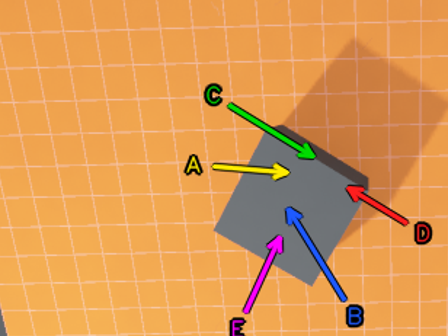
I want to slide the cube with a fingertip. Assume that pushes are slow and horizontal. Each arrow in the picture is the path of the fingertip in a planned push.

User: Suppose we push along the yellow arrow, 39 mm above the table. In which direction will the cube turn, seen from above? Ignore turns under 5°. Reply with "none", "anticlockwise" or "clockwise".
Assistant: clockwise
